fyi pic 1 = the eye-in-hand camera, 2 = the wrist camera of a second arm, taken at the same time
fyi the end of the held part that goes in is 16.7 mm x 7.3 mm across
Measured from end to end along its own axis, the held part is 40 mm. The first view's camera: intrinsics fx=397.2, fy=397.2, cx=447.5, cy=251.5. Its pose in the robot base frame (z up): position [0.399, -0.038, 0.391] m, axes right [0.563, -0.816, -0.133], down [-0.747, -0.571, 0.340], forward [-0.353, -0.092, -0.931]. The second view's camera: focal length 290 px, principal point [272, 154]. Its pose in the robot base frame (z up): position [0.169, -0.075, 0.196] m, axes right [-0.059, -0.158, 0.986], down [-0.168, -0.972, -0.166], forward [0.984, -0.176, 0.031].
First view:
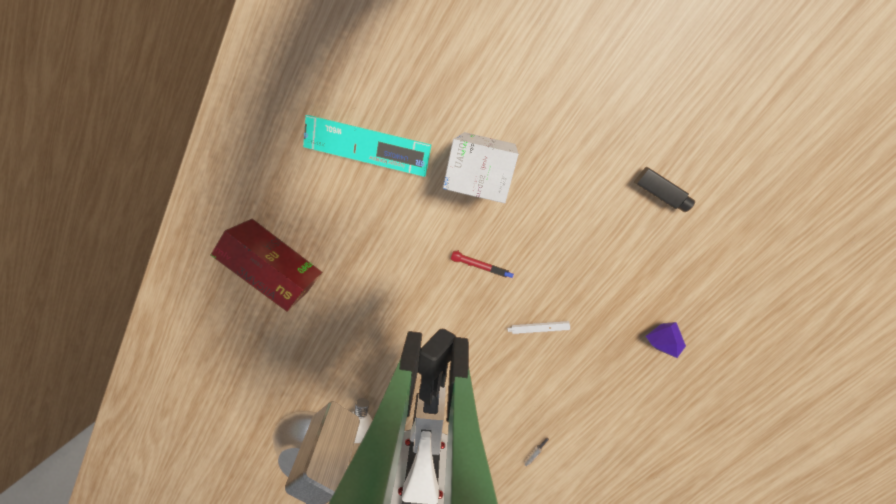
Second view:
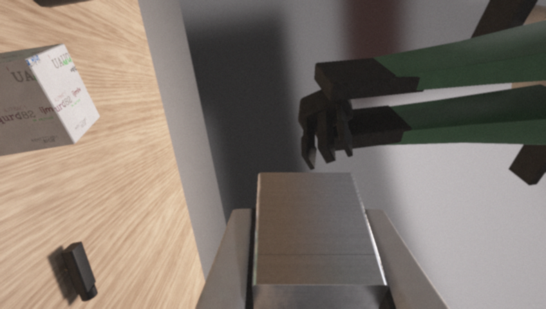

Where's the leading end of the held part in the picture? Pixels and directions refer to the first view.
[432, 392]
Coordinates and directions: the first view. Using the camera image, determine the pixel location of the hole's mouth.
[431, 401]
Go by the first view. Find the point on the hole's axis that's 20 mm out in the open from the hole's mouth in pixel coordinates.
[433, 376]
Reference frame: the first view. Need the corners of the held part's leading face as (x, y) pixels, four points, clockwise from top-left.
[434, 379], [445, 386], [429, 405], [418, 398]
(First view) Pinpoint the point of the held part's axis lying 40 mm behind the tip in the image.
[438, 342]
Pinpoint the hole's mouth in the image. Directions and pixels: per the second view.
[304, 193]
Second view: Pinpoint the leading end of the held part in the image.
[326, 155]
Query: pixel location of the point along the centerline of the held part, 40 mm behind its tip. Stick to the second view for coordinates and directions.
[324, 98]
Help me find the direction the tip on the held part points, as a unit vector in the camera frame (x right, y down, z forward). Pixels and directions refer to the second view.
[-0.12, 0.61, -0.78]
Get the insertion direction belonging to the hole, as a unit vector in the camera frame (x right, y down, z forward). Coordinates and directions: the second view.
[0.00, 0.63, -0.78]
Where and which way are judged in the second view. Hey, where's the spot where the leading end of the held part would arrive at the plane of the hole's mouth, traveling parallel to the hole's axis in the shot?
[335, 192]
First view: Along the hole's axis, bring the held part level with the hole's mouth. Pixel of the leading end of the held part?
[430, 413]
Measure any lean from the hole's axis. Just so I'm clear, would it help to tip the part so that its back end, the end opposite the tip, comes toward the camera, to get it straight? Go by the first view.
No
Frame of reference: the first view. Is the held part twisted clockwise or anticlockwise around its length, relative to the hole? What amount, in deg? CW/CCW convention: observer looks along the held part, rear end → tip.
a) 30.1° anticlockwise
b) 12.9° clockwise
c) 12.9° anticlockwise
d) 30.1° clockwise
d
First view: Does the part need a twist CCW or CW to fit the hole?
It needs a 30.1° twist CCW.
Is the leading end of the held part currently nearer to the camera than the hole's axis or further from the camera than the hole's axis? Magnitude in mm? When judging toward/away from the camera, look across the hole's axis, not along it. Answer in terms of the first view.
Nearer, 8.7 mm
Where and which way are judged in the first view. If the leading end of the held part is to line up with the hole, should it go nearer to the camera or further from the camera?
Further
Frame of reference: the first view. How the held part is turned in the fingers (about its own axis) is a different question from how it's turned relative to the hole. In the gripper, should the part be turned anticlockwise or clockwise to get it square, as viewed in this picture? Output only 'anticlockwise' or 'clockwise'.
anticlockwise
